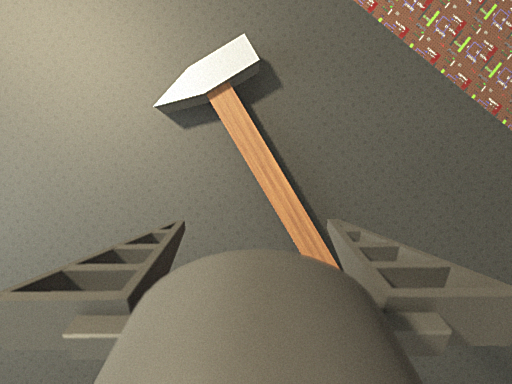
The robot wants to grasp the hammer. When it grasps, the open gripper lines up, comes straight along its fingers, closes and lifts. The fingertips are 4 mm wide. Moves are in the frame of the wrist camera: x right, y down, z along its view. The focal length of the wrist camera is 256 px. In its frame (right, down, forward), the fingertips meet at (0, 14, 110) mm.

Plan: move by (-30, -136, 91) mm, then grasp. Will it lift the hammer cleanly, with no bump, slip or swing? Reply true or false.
false

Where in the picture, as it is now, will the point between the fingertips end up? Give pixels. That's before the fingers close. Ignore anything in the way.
(217, 36)

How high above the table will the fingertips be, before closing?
22 mm
